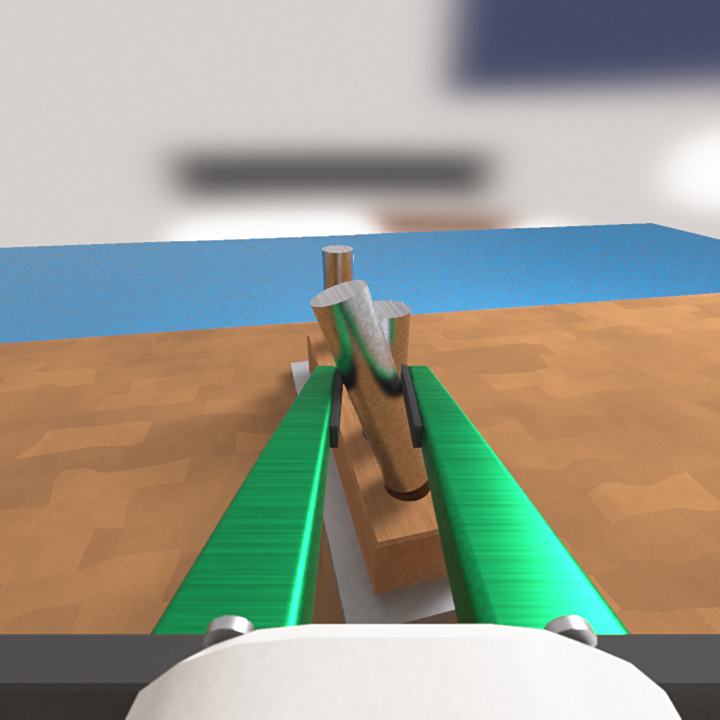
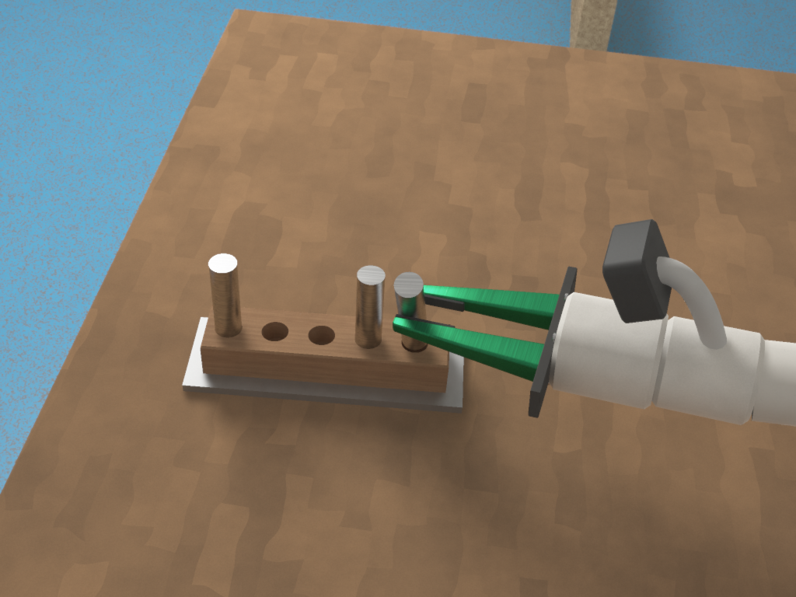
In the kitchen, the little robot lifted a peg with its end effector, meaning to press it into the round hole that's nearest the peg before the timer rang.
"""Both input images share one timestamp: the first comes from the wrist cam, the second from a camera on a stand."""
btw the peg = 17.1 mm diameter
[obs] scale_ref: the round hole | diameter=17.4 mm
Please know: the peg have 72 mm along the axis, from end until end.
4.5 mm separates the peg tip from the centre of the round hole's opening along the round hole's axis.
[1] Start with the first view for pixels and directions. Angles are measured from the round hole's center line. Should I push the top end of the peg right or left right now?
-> Right
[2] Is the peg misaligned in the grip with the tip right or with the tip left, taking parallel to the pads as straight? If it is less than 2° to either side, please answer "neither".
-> right
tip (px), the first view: x=407, y=473
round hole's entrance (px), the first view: x=406, y=482
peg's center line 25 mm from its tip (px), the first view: x=386, y=420
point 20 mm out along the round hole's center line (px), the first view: x=410, y=440
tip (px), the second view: x=415, y=337
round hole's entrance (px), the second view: x=414, y=342
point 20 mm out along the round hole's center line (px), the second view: x=416, y=321
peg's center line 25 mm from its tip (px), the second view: x=412, y=320
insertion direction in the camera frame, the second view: [-0.05, 0.71, 0.70]
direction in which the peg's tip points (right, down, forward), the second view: [0.06, 0.47, 0.88]
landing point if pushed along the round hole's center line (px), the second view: x=414, y=342
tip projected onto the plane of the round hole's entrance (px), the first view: x=406, y=482
